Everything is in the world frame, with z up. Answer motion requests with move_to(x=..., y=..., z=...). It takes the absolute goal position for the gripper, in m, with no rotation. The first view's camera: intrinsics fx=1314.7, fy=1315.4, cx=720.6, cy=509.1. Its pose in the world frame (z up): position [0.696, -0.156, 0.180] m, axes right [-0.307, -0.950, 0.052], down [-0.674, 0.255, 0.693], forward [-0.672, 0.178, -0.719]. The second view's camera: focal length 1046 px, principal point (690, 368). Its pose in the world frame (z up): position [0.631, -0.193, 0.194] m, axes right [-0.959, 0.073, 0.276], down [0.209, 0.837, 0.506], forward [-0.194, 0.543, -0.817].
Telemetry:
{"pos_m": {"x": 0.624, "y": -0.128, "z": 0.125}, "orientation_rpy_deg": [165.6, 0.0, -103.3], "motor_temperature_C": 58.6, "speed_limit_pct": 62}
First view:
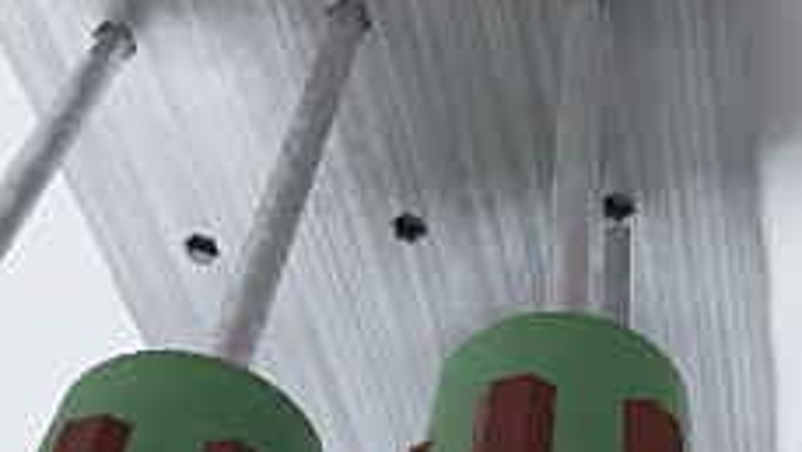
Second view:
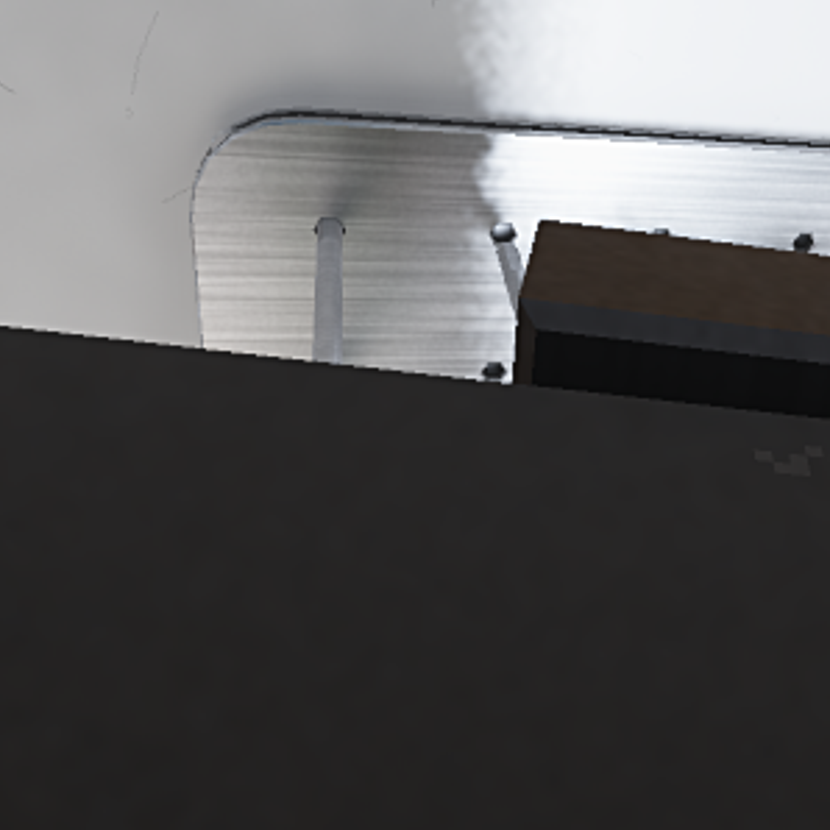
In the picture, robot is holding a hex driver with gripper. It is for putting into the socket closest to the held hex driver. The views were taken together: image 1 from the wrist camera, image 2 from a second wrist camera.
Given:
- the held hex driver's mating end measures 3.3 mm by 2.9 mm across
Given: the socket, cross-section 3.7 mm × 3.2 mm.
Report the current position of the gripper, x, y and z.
{"x": 0.624, "y": -0.128, "z": 0.125}

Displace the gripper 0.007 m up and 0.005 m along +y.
move_to(x=0.624, y=-0.123, z=0.132)
